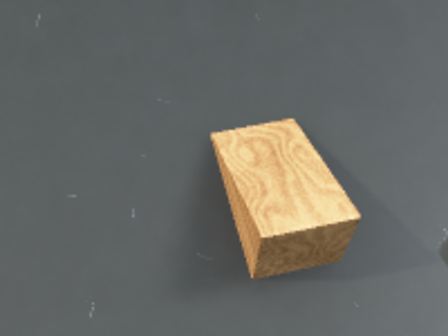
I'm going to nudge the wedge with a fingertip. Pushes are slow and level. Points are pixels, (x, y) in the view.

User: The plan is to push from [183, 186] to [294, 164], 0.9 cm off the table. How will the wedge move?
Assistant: It slides, and turns clockwise by about 50° (seen from above).
